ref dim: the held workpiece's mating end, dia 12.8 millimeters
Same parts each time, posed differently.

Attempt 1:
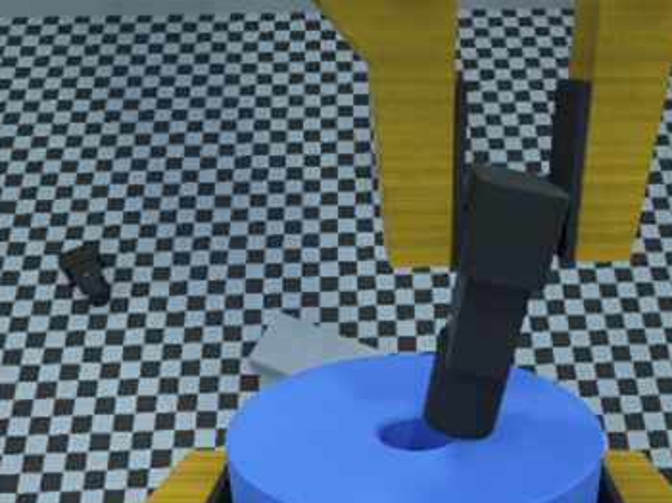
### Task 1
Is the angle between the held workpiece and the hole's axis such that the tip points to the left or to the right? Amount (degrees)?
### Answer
11° left
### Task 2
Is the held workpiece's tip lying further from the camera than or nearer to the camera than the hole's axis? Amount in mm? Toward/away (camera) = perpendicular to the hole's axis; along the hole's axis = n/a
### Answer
0.7 mm further
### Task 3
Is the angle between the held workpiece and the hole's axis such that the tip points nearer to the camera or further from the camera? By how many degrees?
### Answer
1° nearer
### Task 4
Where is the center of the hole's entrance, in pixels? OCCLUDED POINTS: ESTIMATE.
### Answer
[416, 431]
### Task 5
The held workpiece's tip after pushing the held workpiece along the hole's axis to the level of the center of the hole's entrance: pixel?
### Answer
[457, 430]

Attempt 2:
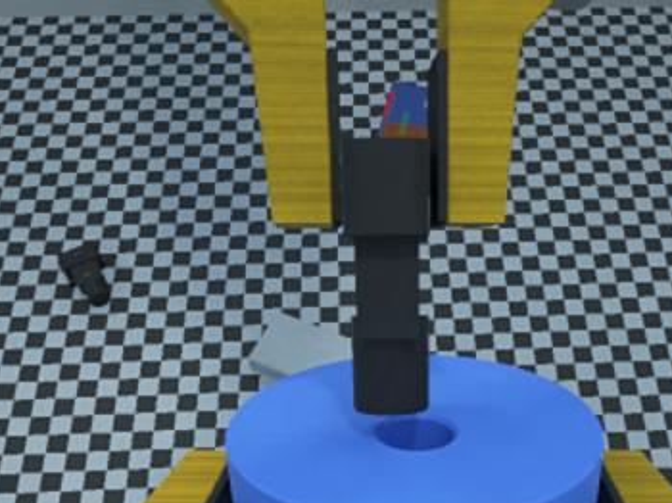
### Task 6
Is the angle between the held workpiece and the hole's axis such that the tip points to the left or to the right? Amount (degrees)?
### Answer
0°
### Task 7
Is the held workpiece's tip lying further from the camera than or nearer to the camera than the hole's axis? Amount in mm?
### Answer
0.7 mm nearer
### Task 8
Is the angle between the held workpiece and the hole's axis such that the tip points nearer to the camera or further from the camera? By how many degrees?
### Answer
15° nearer
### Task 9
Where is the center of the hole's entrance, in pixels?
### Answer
[416, 431]
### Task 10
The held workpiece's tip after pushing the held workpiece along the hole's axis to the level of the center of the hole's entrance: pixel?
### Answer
[392, 433]

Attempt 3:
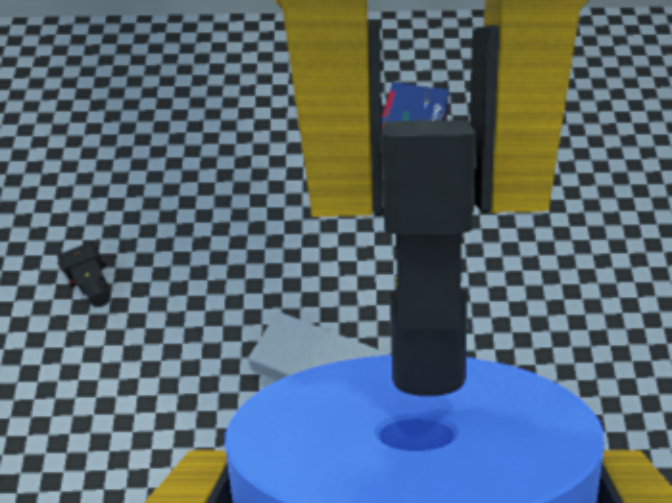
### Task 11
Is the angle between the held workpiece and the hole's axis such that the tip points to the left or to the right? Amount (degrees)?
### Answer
1° right
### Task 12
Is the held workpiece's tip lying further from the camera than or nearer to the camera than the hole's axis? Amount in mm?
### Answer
4.7 mm further
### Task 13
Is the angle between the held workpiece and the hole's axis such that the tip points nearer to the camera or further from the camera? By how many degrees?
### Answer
0°
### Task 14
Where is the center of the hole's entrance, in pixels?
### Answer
[416, 431]
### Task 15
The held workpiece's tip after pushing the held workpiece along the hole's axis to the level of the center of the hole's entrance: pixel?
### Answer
[428, 419]
